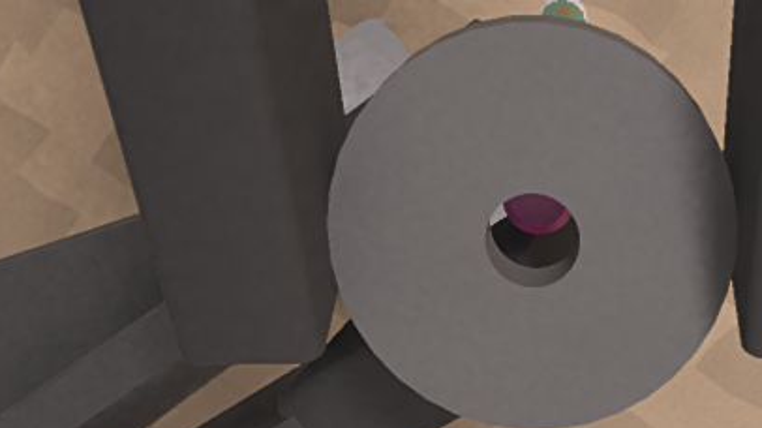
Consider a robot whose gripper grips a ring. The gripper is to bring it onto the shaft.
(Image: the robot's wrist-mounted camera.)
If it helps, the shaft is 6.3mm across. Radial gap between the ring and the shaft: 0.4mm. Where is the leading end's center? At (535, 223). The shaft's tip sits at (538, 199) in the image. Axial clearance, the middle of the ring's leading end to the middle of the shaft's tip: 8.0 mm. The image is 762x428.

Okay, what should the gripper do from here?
It's lined up and straight, so push it straight on.
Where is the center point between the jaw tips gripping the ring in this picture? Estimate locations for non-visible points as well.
(536, 273)
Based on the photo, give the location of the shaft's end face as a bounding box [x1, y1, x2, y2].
[510, 171, 566, 227]
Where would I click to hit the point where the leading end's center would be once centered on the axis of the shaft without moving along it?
(535, 223)
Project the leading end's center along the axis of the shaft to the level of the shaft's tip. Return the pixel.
(538, 200)
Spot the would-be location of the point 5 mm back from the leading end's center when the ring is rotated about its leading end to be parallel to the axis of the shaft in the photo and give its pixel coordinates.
(533, 240)
